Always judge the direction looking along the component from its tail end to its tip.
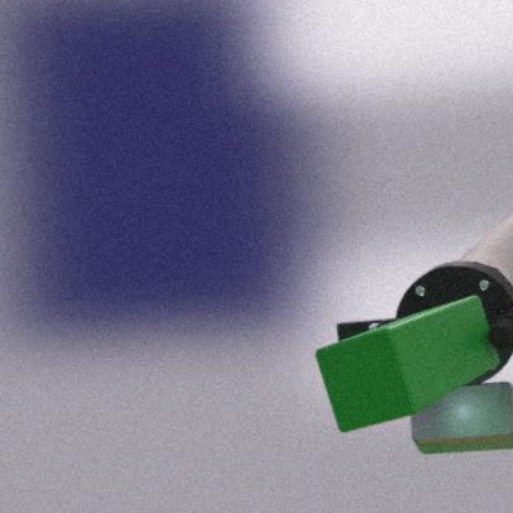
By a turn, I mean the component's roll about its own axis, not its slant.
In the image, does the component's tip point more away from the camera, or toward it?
toward
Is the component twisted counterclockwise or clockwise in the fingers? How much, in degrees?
clockwise, 13 deg
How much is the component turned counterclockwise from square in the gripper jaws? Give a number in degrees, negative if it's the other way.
-13
